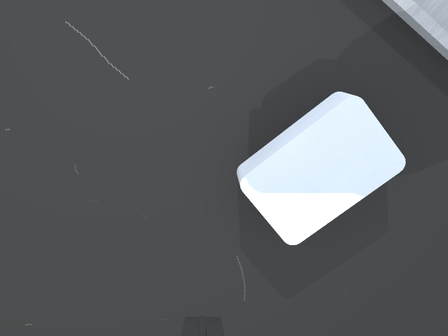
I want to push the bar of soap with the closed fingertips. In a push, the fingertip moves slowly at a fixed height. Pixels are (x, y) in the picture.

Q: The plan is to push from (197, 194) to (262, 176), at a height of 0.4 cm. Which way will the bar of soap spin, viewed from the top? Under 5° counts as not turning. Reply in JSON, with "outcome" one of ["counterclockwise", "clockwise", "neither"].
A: {"outcome": "neither"}
